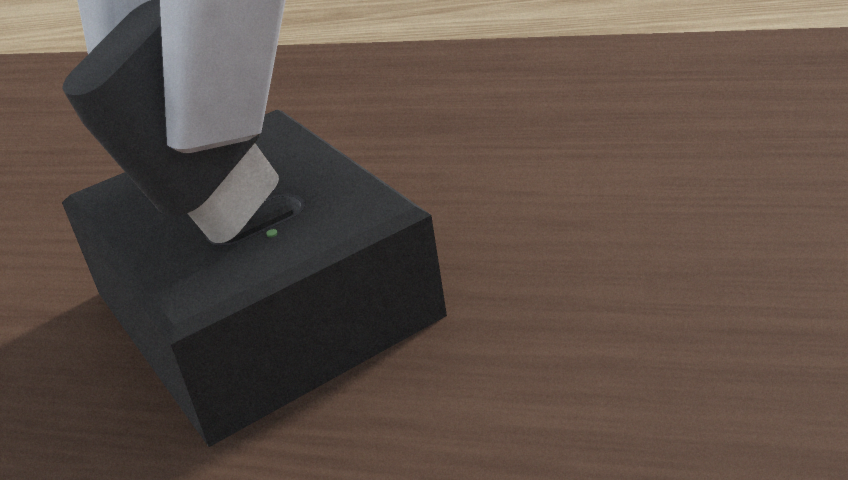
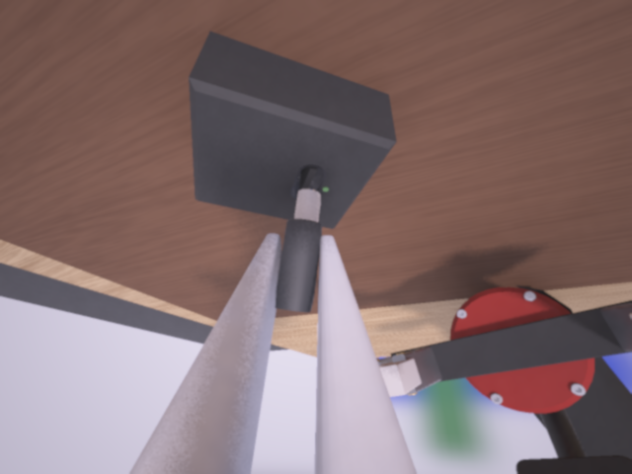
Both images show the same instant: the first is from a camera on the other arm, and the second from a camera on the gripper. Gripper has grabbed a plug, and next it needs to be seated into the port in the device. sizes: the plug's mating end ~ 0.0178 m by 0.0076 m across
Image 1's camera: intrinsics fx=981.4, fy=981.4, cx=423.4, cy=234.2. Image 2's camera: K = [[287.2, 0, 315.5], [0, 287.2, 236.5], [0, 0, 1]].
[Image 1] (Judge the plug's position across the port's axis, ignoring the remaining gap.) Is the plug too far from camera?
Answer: No
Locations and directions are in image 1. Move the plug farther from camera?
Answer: Yes
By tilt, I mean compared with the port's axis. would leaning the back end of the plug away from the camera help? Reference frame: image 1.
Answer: yes
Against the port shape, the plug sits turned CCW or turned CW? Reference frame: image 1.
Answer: CCW
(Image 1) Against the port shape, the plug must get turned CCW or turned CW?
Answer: CW
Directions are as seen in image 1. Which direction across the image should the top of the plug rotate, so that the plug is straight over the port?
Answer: Right
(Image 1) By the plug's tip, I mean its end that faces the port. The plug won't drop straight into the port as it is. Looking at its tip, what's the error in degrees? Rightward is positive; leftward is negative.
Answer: +18°
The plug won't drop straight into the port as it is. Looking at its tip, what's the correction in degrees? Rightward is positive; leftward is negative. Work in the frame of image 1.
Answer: -18°
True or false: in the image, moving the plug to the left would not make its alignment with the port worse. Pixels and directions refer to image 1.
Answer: False
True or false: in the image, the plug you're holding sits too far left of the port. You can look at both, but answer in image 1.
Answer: True
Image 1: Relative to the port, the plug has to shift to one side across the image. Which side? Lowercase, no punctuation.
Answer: right
